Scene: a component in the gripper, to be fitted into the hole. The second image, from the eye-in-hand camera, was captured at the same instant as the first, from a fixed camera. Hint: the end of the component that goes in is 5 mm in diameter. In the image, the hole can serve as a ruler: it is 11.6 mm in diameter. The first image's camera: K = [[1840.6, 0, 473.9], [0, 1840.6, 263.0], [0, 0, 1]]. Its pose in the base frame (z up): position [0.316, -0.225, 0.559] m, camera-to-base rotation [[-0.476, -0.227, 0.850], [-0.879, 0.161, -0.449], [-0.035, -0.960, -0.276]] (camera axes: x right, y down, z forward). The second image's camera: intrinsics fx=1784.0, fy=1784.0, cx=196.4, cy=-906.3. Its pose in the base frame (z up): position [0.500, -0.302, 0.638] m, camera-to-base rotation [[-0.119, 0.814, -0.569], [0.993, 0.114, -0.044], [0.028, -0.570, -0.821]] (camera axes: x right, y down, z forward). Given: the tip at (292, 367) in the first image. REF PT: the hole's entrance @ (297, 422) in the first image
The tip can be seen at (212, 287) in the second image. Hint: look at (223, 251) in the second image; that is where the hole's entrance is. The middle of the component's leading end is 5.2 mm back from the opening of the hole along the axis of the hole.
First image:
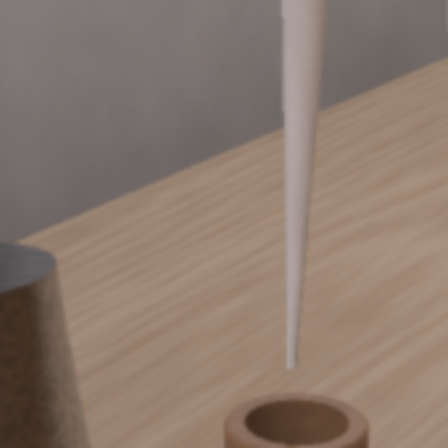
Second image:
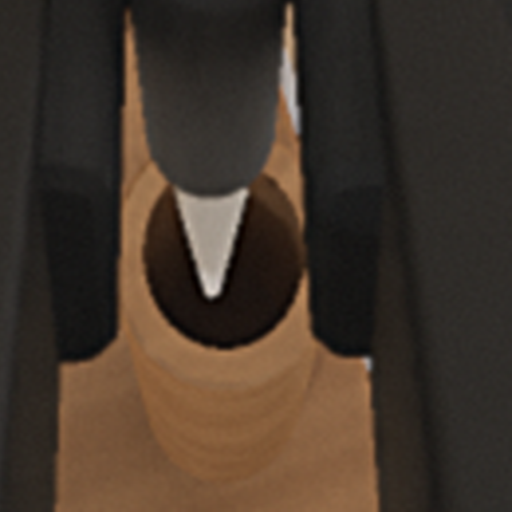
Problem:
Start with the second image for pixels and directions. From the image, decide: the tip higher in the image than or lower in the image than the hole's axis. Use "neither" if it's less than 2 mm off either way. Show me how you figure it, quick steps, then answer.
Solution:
Tip at (212, 287), hole at (223, 251)
Gap along the axis ≈ 5.2 mm
Pushed straight in, it lands at (212, 300)
Its miss has a component of 49.2 px down in the image
Scale that way ≈ 16.82 px/mm
Offset = 49.2 / 16.82 = 2.9 mm
Answer: lower

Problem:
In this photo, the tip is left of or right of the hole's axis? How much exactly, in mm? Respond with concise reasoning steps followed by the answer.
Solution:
Tip at (212, 287), hole at (223, 251)
Gap along the axis ≈ 5.2 mm
Pushed straight in, it lands at (212, 300)
Its miss has a component of 11.8 px left
Scale that way ≈ 14.18 px/mm
Offset = 11.8 / 14.18 = 0.8 mm
Answer: 0.8 mm left
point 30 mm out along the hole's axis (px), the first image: (306, 162)
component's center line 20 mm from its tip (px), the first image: (298, 196)
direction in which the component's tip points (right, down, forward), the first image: [-0.07, 0.93, 0.35]
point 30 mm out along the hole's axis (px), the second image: (224, 155)
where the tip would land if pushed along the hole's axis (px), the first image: (290, 410)

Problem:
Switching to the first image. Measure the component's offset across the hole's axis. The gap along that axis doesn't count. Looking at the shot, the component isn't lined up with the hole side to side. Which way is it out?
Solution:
Left

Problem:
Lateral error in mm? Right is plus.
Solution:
-0.8 mm
